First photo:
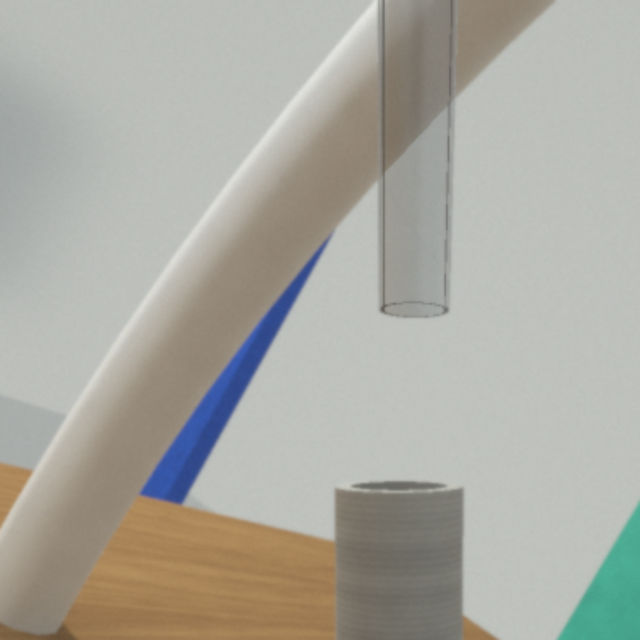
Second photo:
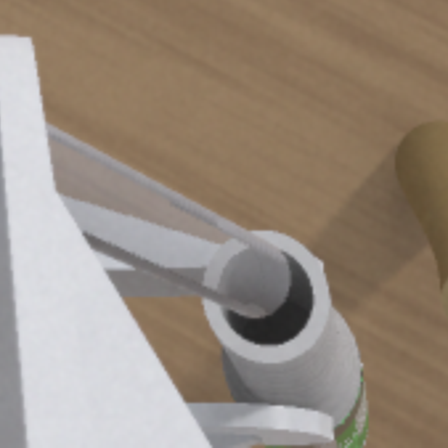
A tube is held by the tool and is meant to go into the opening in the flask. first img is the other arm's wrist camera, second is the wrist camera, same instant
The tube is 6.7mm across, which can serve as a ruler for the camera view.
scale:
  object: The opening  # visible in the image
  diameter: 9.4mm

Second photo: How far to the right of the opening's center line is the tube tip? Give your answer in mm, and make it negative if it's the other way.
0.1

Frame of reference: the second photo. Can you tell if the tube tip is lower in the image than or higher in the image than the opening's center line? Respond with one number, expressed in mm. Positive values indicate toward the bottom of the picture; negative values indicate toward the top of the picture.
1.5

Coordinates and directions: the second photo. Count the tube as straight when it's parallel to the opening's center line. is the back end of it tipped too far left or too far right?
left

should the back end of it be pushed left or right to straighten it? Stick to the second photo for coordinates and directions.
right
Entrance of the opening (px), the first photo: (399, 485)
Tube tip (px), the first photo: (414, 309)
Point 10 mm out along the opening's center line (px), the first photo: (398, 380)
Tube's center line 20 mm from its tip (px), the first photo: (416, 79)
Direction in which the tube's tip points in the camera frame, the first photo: [-0.01, 0.92, 0.39]
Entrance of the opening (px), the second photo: (265, 295)
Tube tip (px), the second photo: (254, 277)
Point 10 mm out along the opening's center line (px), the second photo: (257, 275)
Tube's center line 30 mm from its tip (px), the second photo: (106, 205)
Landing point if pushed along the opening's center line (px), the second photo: (267, 310)
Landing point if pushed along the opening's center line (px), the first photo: (414, 485)

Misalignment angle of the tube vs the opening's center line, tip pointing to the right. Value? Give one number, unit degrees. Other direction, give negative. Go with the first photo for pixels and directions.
-1
